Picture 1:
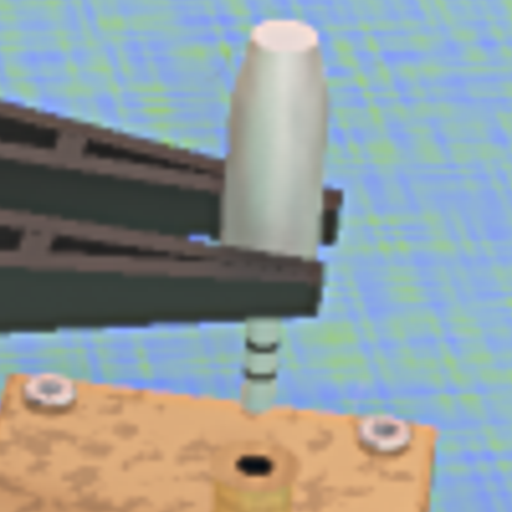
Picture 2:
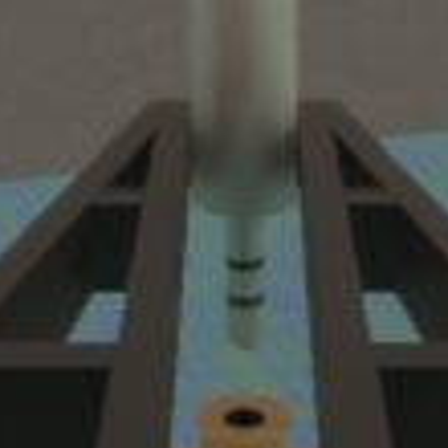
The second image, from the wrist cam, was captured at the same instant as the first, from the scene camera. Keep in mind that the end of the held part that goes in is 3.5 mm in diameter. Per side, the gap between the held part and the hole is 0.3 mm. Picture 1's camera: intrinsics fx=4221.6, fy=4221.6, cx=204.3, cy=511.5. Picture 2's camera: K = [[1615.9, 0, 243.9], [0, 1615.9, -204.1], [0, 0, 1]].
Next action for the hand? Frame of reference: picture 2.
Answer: It's lined up and straight, so guide it straight in.
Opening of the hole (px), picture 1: [255, 466]
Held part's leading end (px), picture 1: [257, 407]
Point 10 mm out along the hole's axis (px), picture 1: [260, 385]
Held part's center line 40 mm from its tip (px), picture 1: [283, 63]
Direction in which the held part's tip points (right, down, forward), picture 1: [-0.06, 0.82, 0.58]
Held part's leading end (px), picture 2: [245, 343]
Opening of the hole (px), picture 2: [244, 418]
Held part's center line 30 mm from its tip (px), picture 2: [243, 28]
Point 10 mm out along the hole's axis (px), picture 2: [244, 316]
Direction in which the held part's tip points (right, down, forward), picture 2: [0.01, 0.99, 0.11]
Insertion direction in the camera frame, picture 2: [0.00, 0.99, 0.11]
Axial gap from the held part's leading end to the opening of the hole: 7.4 mm
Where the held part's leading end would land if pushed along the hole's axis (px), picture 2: [245, 419]
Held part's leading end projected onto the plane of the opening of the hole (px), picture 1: [252, 466]
